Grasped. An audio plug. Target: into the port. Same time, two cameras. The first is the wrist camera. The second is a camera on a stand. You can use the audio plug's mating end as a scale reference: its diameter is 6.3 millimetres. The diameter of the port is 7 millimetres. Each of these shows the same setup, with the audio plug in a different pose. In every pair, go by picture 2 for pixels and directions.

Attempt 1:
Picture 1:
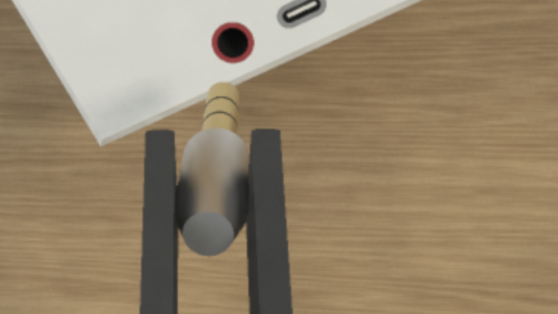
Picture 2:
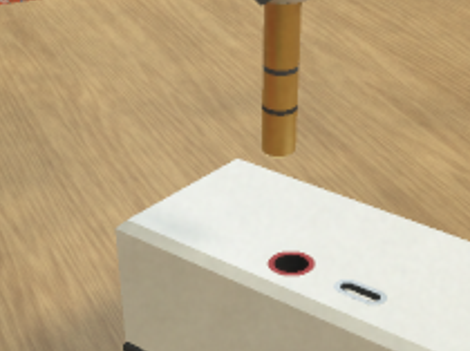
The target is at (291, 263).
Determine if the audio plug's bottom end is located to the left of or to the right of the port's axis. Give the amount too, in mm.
Left, 2.8 mm
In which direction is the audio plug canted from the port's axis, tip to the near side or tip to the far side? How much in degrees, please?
Far side, 2°
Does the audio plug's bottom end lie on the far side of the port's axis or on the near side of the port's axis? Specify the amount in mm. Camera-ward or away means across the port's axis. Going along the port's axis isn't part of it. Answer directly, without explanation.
Near side, 1.2 mm
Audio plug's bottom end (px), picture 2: (278, 152)
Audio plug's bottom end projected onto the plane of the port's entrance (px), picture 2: (277, 266)
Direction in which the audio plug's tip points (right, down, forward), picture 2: [0.02, 0.77, 0.64]

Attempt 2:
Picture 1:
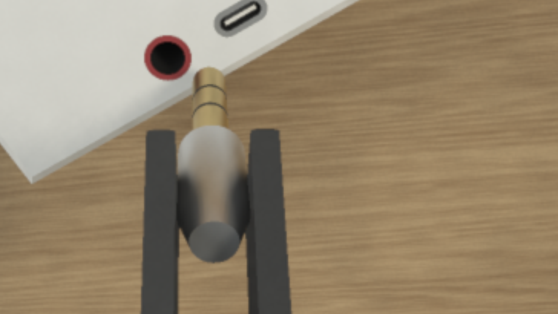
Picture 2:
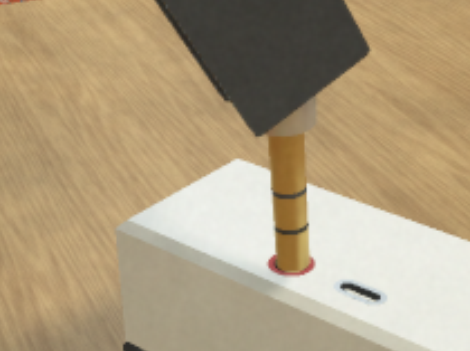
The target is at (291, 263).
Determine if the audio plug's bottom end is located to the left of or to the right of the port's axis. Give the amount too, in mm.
Right, 0.4 mm
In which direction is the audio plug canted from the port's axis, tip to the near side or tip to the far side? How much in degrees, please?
Far side, 2°
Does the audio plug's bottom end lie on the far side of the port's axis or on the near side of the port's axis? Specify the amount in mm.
Near side, 8.6 mm
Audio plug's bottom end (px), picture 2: (293, 266)
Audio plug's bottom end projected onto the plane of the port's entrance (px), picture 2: (293, 287)
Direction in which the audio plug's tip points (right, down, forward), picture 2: [0.10, 0.78, 0.62]

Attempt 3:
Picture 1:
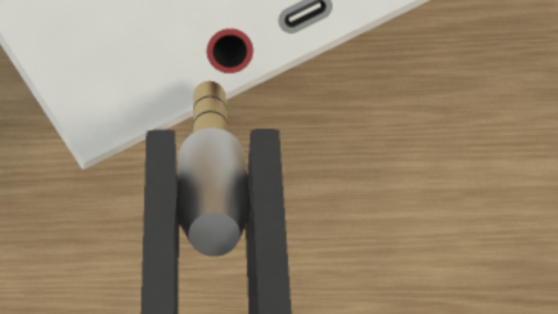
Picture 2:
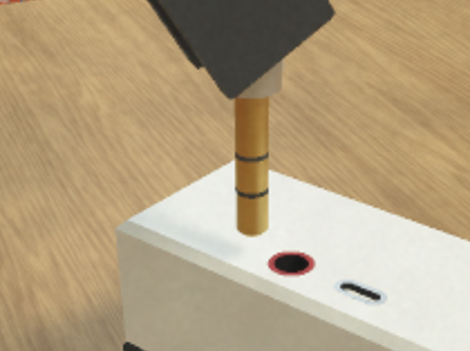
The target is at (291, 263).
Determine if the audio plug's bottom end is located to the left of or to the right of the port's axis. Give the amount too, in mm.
Left, 7.8 mm
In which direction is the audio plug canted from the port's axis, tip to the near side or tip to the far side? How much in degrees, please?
0°
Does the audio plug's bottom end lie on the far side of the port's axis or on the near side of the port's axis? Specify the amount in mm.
Far side, 1.1 mm
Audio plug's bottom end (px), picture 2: (252, 231)
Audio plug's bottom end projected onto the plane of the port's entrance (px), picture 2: (252, 260)
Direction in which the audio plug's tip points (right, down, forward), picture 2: [0.03, 0.79, 0.61]

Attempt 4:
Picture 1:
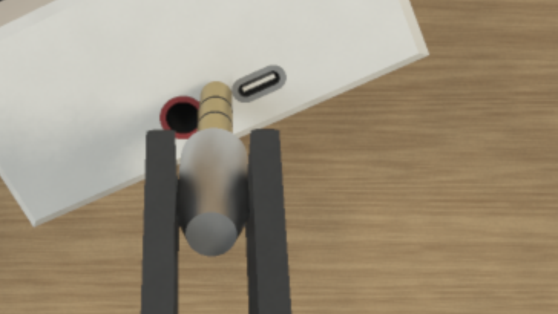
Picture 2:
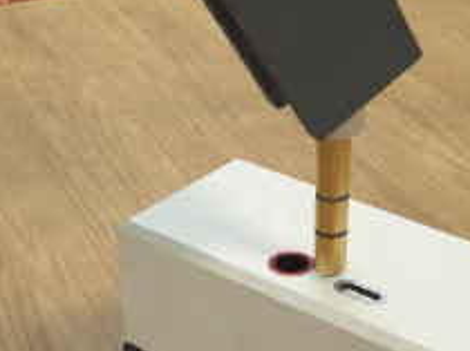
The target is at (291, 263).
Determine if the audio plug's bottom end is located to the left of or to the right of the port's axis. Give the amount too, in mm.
Right, 7.6 mm
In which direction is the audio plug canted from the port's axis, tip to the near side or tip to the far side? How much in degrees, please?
Near side, 2°
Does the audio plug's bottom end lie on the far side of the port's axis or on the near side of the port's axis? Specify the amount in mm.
Near side, 3.3 mm
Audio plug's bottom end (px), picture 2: (329, 271)
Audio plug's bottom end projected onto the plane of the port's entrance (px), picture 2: (329, 273)
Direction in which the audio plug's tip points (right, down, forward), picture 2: [0.04, 0.81, 0.58]

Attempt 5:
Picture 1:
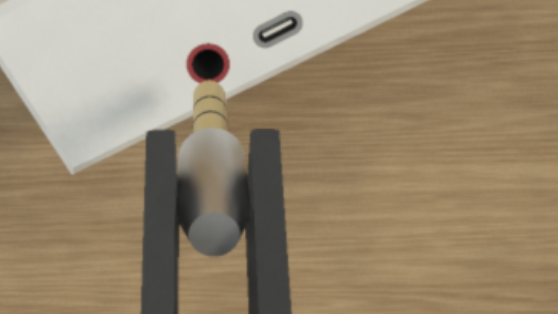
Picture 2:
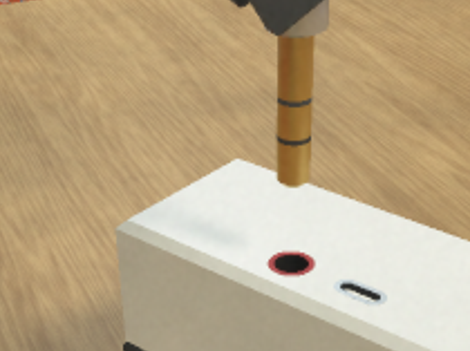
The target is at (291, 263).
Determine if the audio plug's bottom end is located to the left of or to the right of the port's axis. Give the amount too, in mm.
0.0 mm
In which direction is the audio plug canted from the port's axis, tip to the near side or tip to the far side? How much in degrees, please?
0°
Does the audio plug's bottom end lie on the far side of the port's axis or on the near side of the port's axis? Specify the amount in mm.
0.0 mm
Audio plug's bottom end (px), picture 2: (293, 182)
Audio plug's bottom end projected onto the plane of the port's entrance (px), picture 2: (291, 263)
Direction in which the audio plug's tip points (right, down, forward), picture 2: [0.03, 0.79, 0.61]
